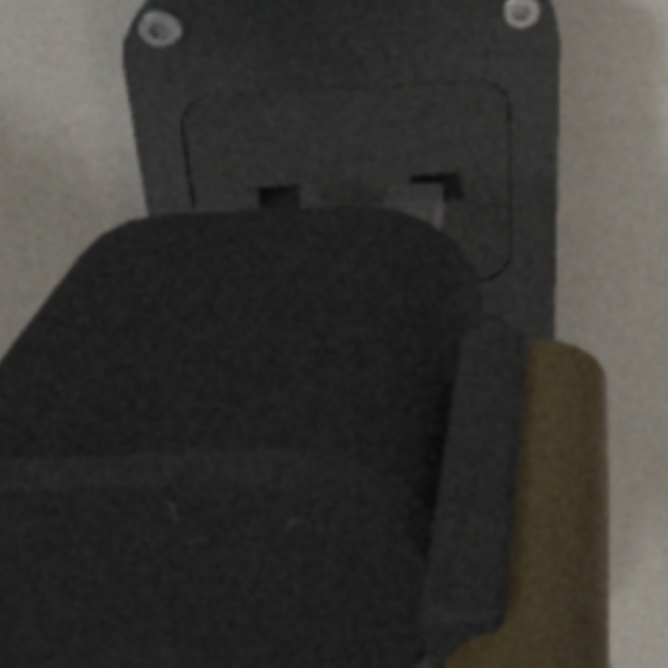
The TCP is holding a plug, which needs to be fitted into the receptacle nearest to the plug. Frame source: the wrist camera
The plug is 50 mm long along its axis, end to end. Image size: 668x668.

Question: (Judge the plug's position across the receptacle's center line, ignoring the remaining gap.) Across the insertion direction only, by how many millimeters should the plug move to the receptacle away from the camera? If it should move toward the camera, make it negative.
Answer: +10 mm
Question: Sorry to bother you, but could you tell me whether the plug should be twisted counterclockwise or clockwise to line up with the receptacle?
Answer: Clockwise
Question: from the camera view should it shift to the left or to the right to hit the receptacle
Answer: to the right
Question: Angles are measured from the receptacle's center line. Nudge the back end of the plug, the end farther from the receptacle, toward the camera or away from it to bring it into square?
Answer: Away from it
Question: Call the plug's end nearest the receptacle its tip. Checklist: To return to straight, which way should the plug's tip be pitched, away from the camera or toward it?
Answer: The tip should be pitched 2° toward the camera.
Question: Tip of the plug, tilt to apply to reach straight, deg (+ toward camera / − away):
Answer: 2°
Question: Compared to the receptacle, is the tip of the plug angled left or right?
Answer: Right.
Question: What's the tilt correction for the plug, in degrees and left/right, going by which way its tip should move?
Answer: 8° left
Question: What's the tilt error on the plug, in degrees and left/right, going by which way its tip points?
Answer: 8° right
